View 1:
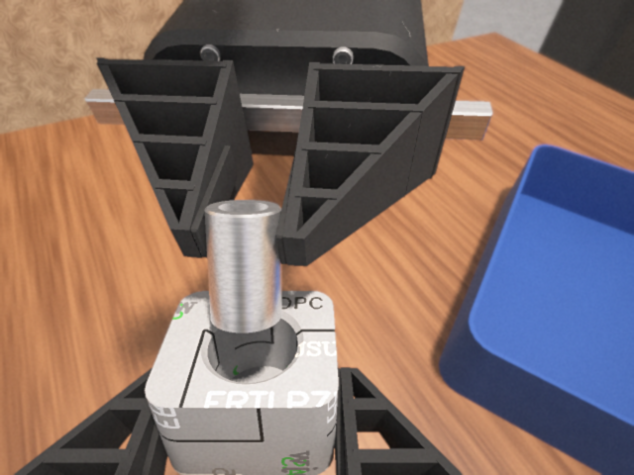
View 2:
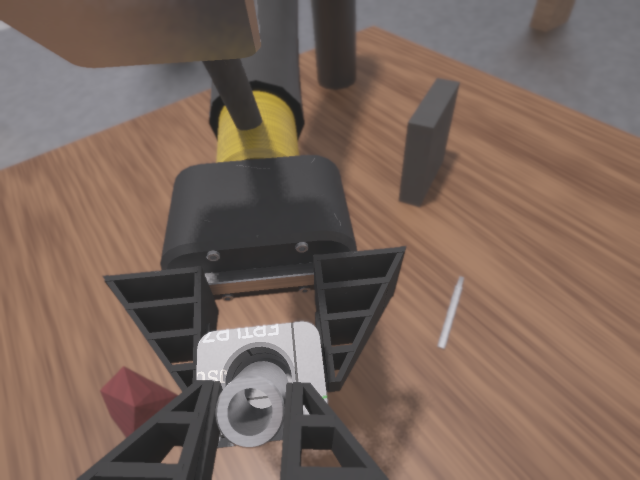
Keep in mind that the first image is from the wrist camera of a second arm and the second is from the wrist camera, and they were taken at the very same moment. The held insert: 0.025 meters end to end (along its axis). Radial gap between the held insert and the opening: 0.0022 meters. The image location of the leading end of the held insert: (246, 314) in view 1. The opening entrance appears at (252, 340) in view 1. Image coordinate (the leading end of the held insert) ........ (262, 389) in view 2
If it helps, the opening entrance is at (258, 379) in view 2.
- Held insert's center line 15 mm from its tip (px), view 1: (244, 251)
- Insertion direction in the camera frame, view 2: [-0.01, 0.45, 0.89]
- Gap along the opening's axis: 4.6 mm
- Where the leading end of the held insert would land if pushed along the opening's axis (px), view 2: (263, 391)

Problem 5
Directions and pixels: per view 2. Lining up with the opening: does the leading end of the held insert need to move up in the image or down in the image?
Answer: Up

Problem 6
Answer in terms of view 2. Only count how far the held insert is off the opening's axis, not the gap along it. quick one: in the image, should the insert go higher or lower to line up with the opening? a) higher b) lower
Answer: a
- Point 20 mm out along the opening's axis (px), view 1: (244, 269)

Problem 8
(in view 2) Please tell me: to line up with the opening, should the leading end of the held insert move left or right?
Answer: Left

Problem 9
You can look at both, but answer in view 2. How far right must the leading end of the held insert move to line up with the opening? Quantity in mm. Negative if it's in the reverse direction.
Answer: -1.8
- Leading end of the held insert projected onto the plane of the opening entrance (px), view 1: (248, 329)
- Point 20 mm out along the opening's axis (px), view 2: (249, 369)
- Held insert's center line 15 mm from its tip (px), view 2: (255, 401)

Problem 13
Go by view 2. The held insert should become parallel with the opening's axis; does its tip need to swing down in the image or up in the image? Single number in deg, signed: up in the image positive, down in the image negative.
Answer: -17

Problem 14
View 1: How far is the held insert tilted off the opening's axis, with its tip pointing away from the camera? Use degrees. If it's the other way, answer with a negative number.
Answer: -16

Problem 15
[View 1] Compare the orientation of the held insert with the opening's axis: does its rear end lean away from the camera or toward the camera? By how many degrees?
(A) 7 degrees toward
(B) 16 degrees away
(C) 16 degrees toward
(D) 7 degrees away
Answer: B

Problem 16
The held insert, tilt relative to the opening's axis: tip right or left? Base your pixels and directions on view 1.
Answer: Left

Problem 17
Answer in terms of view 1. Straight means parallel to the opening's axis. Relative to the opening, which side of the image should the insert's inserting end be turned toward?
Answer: Right
